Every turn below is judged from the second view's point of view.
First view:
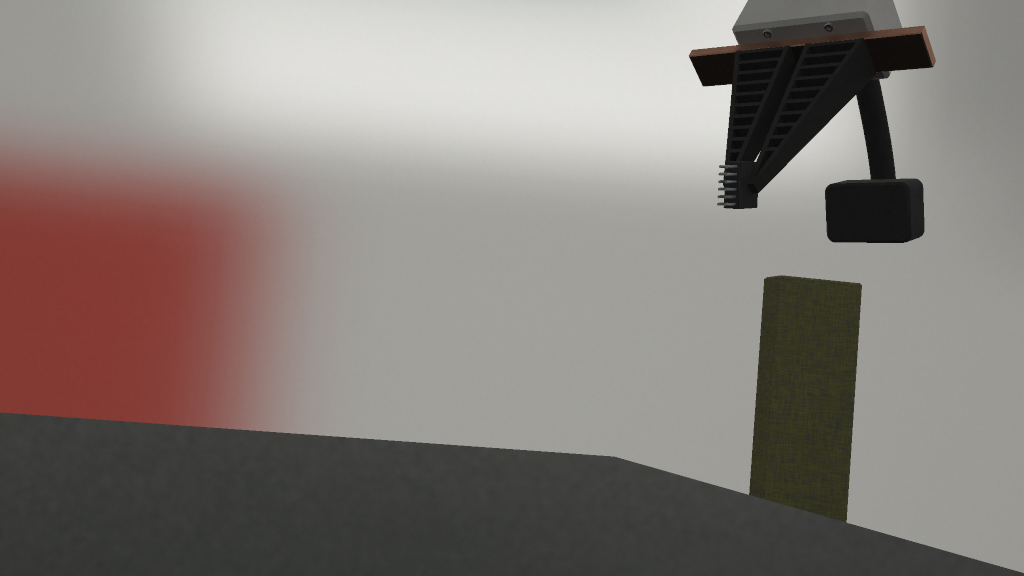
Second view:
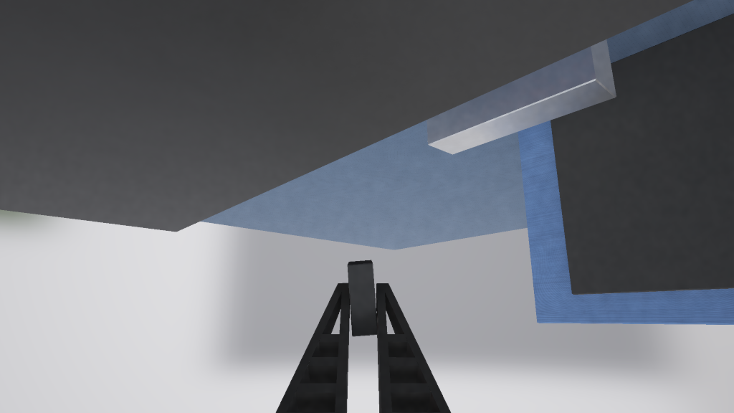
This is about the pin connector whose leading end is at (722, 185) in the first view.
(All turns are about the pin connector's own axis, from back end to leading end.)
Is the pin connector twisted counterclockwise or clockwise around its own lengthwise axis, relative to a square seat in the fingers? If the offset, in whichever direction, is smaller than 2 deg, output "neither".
counterclockwise
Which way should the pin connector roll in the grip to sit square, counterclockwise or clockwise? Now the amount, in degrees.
clockwise, 4 deg
